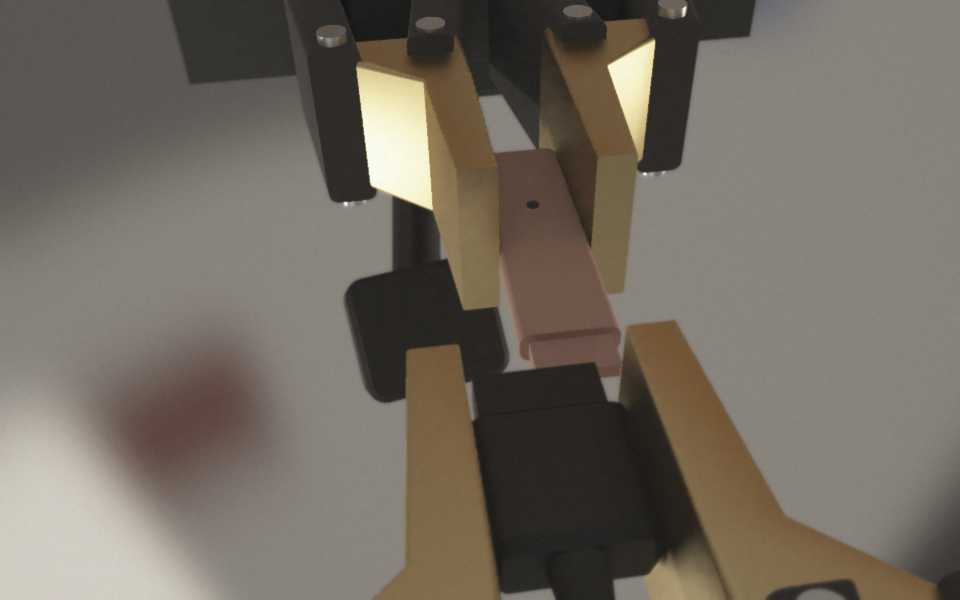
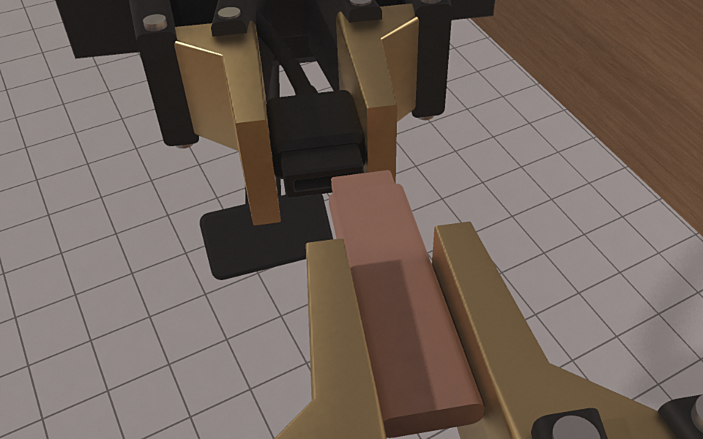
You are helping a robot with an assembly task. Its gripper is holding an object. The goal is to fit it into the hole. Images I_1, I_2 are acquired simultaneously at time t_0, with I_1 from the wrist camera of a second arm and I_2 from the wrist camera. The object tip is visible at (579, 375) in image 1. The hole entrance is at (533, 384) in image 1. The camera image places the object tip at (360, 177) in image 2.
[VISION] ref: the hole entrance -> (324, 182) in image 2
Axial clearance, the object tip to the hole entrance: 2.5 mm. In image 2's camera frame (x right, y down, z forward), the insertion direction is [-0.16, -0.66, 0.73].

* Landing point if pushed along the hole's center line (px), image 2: (358, 169)
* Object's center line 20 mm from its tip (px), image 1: (548, 271)
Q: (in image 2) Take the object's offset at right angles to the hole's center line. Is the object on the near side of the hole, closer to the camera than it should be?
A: Yes
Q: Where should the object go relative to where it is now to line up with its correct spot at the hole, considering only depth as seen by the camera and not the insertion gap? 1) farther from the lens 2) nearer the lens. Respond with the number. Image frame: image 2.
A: 1
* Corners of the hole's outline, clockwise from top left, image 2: (293, 181), (354, 173), (354, 183), (294, 191)
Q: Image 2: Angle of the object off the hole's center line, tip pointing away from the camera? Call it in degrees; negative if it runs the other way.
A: 1
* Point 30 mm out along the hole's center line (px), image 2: (351, 312)
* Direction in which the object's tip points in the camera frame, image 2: [-0.17, -0.64, 0.75]
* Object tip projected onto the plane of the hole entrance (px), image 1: (584, 390)
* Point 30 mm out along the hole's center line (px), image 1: (494, 228)
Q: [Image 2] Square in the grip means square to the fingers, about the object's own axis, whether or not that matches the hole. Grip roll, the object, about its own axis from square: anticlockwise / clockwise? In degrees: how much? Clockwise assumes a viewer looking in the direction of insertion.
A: 0°
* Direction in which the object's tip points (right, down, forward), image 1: [0.12, 0.63, -0.76]
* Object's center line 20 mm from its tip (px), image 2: (384, 257)
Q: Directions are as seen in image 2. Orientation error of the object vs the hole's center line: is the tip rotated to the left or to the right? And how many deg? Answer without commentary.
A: 1° left
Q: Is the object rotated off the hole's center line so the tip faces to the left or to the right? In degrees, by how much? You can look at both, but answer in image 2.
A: 1° left
